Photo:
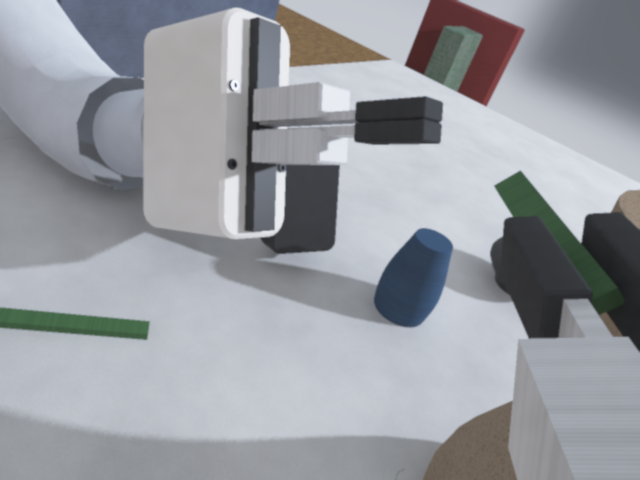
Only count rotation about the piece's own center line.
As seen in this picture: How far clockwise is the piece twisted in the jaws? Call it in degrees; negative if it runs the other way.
-30

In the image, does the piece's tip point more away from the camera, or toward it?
away

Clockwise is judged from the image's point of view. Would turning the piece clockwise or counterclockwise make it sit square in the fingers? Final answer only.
clockwise

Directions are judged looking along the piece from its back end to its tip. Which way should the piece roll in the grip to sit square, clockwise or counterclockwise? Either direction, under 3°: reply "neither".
clockwise

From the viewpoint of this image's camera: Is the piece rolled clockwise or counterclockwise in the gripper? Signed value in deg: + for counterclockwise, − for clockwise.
30
